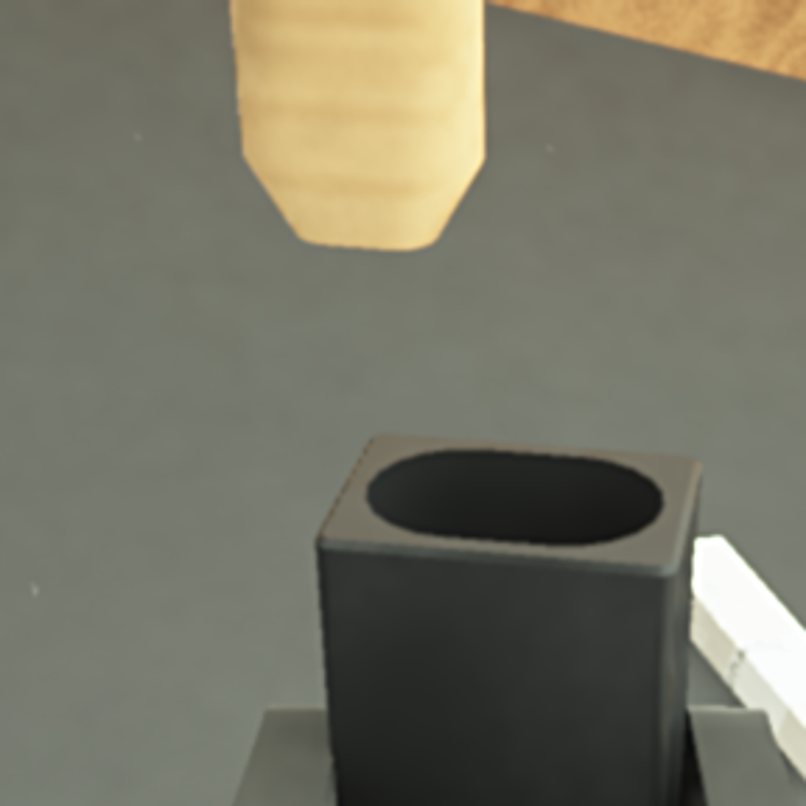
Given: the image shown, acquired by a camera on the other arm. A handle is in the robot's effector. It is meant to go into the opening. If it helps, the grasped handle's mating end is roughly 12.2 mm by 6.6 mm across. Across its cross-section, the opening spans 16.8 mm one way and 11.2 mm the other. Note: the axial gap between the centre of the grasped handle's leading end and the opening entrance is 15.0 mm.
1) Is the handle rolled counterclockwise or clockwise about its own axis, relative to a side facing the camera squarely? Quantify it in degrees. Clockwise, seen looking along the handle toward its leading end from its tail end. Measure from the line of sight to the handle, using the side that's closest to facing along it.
clockwise, 18 degrees

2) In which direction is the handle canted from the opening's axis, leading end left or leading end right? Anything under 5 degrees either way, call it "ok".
ok
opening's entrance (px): (514, 495)
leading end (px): (366, 233)
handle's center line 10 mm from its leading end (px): (356, 27)
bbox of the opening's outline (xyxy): [365, 448, 663, 546]
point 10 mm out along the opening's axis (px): (514, 324)
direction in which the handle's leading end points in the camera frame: [0.01, 0.80, 0.60]
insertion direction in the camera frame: [0.01, 0.80, 0.60]
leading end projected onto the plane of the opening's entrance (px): (379, 498)
